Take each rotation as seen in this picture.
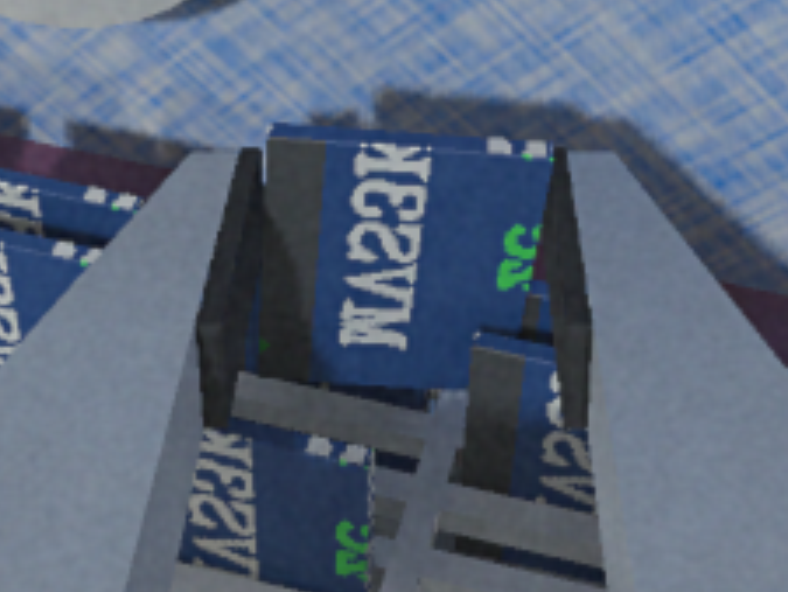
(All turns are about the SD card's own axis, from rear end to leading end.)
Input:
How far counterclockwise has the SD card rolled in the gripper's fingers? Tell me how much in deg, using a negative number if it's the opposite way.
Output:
0
